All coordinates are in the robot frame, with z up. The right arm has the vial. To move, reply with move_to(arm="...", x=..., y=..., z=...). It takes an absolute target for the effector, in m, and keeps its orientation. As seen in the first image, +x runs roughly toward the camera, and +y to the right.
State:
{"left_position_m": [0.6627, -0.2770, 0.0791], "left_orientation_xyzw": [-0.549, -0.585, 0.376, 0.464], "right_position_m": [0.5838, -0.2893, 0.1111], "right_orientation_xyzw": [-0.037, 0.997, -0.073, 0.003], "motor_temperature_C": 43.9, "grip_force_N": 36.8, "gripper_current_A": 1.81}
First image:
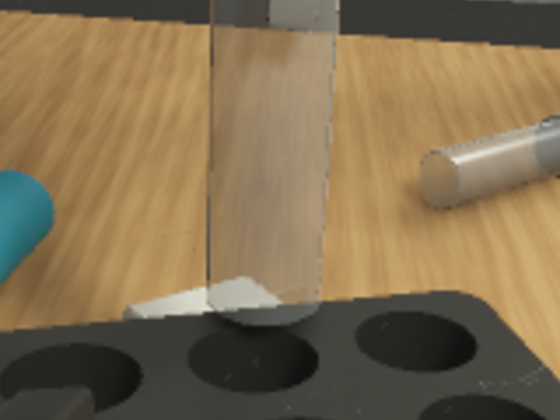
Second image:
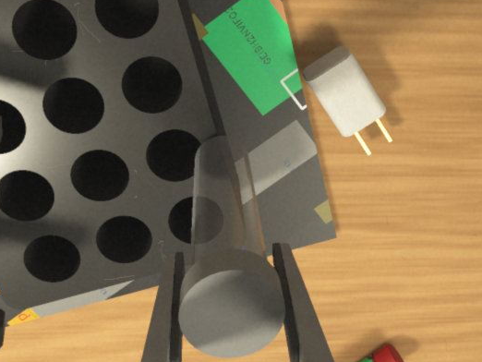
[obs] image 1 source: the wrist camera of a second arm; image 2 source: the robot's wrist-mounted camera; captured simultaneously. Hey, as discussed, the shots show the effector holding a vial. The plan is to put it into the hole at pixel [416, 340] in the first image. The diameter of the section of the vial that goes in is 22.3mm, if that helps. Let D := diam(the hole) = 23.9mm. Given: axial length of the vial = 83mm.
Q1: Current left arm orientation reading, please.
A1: [-0.549, -0.585, 0.376, 0.464]
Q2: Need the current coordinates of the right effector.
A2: [0.5838, -0.2893, 0.1111]
